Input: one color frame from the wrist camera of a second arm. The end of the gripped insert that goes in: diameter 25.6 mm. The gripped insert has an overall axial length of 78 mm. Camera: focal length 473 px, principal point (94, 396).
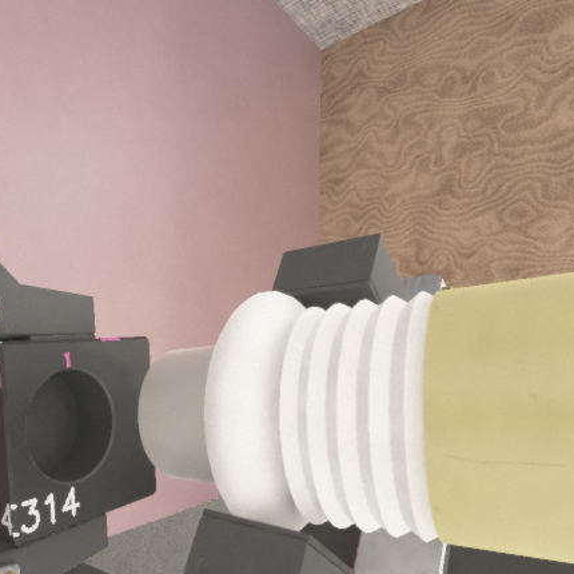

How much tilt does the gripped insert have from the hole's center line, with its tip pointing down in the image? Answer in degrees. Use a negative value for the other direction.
+3
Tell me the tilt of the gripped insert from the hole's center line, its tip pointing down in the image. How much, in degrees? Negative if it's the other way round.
+3
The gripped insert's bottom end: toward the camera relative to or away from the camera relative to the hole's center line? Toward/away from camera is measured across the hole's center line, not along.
away
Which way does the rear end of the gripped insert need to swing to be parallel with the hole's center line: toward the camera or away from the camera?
toward
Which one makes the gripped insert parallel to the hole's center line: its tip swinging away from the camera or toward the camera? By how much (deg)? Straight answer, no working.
away, 4°
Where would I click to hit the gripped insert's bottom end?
(175, 413)
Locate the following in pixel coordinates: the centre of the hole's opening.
(74, 425)
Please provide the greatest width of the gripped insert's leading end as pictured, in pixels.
120 px
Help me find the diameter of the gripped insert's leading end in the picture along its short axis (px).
67 px
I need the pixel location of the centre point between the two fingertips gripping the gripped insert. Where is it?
(286, 396)
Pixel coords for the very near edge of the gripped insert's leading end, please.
(138, 408)
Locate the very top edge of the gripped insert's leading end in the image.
(177, 354)
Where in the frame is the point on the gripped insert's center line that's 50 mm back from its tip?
(503, 416)
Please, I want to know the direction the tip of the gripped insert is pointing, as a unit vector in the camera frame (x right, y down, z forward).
[-0.73, 0.02, 0.68]
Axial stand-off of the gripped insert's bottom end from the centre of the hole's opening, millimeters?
25.4 mm
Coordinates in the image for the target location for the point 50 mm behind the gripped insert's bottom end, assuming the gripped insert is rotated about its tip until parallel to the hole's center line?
(499, 437)
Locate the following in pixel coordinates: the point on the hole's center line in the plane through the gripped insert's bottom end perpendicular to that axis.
(158, 435)
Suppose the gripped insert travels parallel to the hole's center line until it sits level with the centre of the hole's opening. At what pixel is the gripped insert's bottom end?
(90, 407)
